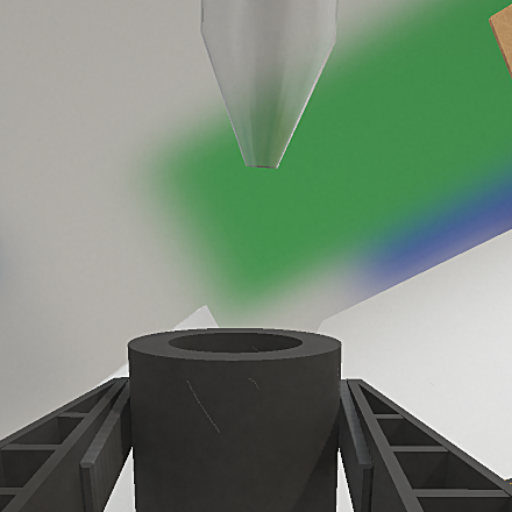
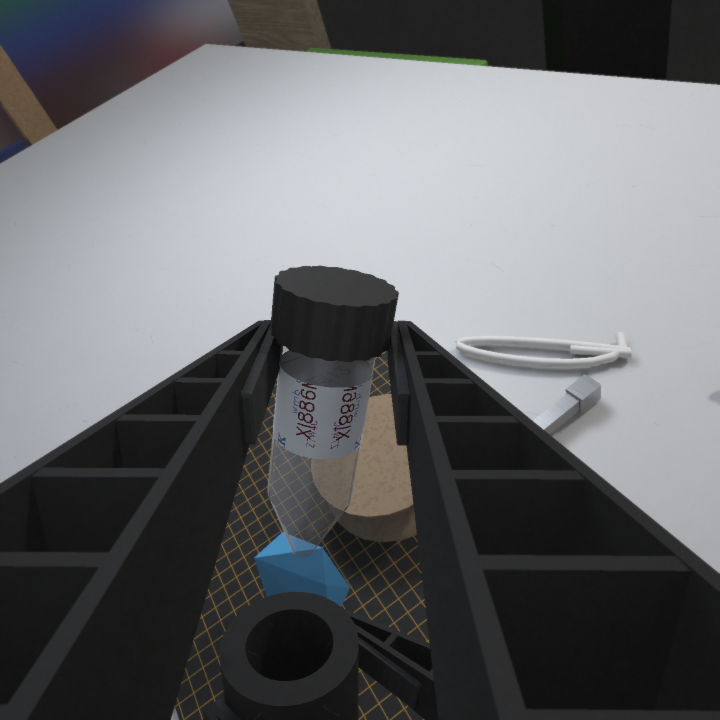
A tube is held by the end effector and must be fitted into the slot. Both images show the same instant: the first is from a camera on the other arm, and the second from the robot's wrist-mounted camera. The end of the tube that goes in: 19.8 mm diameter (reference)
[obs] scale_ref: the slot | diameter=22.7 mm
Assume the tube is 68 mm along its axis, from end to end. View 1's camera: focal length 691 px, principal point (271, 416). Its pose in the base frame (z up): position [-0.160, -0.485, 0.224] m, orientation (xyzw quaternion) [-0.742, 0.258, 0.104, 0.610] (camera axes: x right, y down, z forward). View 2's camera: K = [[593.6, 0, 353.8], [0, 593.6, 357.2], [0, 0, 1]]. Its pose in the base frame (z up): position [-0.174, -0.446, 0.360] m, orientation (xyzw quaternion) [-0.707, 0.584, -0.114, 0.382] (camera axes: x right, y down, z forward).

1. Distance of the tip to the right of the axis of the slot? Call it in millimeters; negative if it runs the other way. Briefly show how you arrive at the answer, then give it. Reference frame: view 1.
Tip at (261, 166), slot at (235, 341)
Gap along the axis ≈ 27.7 mm
Pushed straight in, it lands at (261, 343)
Its miss has a component of 25.5 px to the right
Scale that way ≈ 5.98 px/mm
Offset = 25.5 / 5.98 = 4.3 mm
=> 4.3
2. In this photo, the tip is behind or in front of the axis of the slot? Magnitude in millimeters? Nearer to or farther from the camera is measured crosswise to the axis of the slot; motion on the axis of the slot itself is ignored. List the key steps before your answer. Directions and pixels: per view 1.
View 1: tip at (261, 166), slot at (235, 341)
View 2: tip at (302, 550), slot at (289, 642)
Let g be the gap along the axis, d the offset away from view 1's camera, and s the offset to the right in view 1
s ≈ 4.3 mm
In view 1 it looks 27.1 mm out along the axis: 0.99 g + 0.15 d = 27.1
In view 2 it looks 4.3 mm across the axis (right is positive): -0.71 d + 0.7 s = 4.3
Solving: g = 27.6 mm, d = -1.8 mm
=> 1.8 mm in front
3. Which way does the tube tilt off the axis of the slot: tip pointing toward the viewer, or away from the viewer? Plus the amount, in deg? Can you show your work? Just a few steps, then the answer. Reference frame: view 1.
Tip at (261, 166)
10 mm back along its center line: (265, 96)
If it were straight, that would be at (261, 97)
The difference has a component of 1.7 px toward the viewer
At about 1.28 px/mm, that's 1.7 / 1.28 = 1.3 mm
Its rear end leans asin(1.3 / 10) = 7° that way, so its tip points away from the viewer
=> 7 degrees away
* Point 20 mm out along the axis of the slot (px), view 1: (234, 218)
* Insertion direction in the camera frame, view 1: [-0.01, 0.97, 0.25]
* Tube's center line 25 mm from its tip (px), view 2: (313, 465)
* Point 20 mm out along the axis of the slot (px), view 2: (286, 582)
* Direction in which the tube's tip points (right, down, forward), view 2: [-0.14, 0.90, 0.41]
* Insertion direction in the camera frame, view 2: [0.00, 0.93, 0.37]
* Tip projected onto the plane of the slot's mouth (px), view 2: (305, 635)
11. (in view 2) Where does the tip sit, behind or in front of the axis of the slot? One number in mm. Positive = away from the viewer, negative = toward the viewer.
1.8
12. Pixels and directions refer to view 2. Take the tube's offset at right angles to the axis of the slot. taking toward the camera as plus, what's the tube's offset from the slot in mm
-1.8 mm
